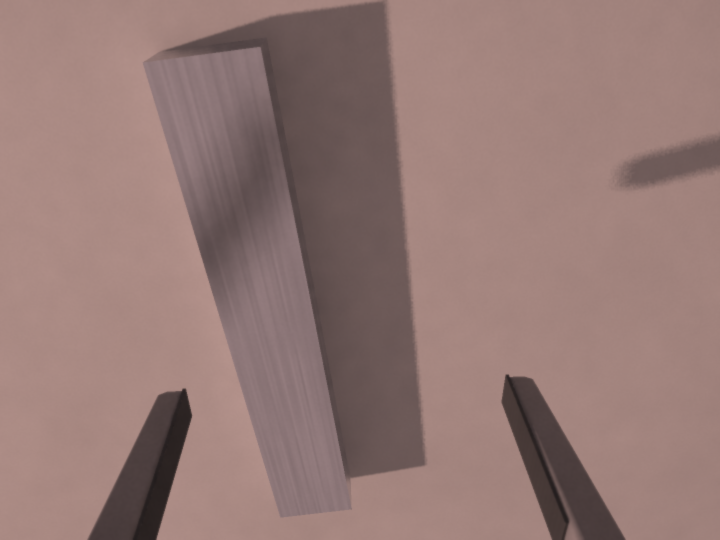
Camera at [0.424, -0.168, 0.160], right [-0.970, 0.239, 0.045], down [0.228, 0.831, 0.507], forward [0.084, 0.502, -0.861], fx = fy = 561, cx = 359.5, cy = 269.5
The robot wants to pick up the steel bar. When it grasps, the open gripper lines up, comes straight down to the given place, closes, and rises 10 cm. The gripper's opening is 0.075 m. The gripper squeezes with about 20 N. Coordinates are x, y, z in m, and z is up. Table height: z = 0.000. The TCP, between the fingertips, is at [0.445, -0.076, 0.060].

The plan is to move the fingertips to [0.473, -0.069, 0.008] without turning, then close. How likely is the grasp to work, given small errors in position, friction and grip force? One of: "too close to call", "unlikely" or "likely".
likely

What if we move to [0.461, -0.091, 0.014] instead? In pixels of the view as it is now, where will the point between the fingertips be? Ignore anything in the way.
[277, 264]

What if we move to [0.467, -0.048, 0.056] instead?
[295, 477]

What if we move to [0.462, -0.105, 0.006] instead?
[261, 213]

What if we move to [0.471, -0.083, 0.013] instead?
[256, 291]
